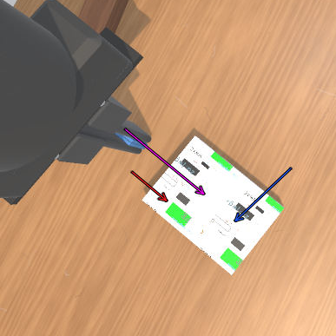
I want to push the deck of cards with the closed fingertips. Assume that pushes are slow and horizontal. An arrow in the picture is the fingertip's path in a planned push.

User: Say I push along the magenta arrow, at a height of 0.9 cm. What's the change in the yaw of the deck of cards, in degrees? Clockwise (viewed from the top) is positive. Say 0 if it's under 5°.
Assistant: 0
